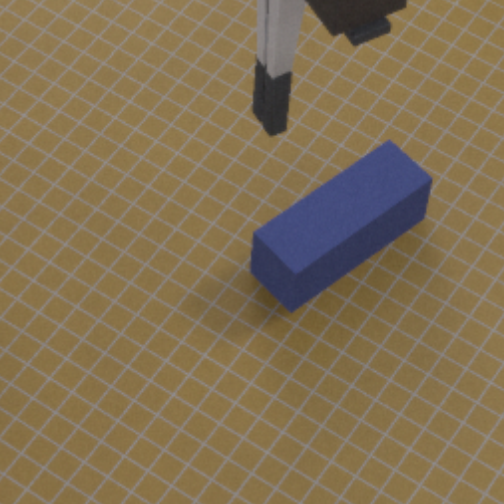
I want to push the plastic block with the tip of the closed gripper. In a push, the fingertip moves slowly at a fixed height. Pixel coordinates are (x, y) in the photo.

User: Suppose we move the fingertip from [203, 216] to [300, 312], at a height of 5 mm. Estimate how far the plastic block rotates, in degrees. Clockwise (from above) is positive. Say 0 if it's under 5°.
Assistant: -38
